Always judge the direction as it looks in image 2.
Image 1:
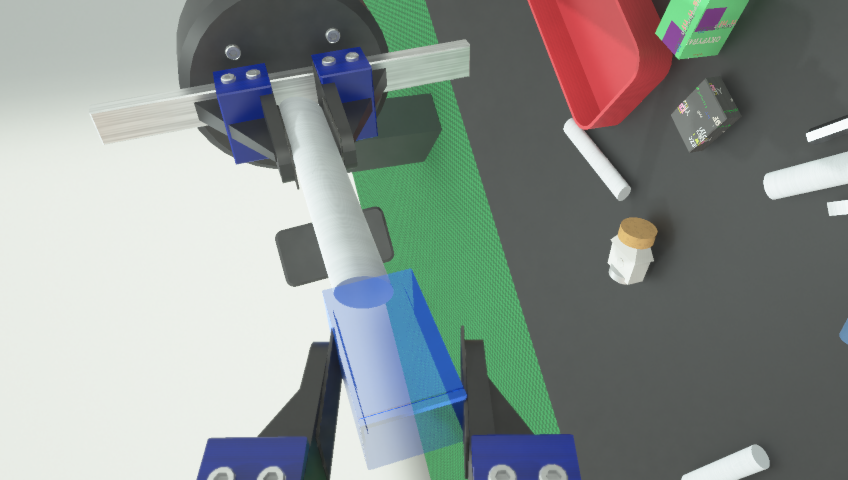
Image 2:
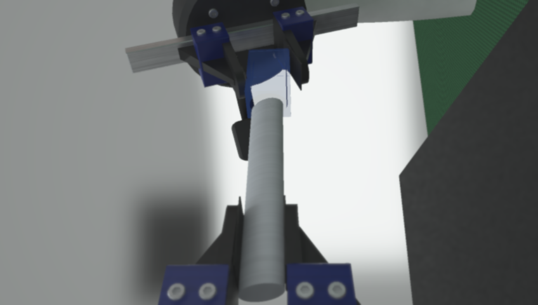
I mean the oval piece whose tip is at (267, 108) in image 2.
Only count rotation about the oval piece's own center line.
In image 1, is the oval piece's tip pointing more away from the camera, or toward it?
Toward
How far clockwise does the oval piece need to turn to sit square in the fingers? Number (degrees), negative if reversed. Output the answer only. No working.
30
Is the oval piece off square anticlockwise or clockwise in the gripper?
Anticlockwise
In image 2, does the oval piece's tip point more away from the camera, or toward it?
Away
